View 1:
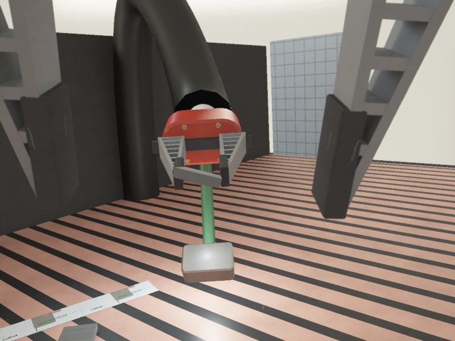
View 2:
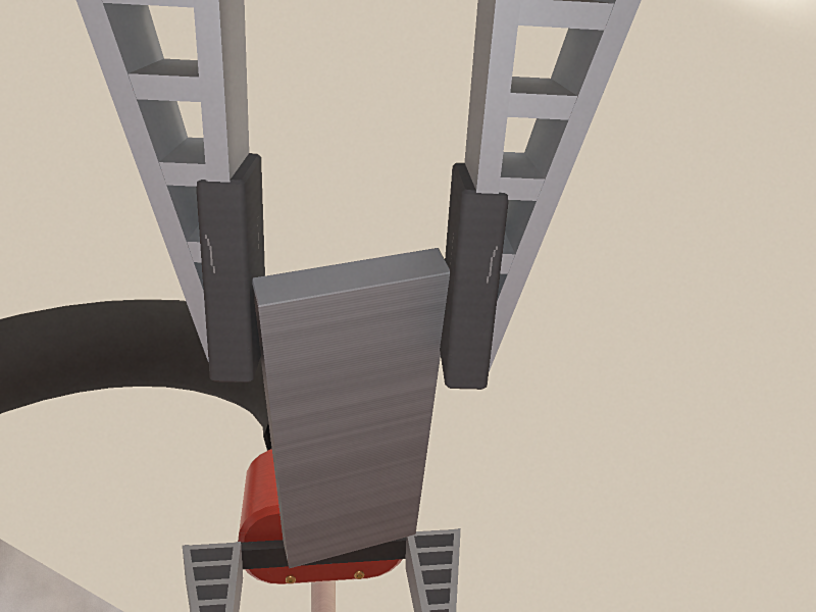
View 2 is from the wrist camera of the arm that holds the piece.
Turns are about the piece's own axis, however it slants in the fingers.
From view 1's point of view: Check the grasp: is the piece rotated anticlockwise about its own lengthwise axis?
No
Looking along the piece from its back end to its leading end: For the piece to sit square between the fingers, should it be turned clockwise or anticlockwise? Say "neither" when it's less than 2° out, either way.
Clockwise
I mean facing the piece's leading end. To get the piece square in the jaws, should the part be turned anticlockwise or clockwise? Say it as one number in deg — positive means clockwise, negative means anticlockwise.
-17
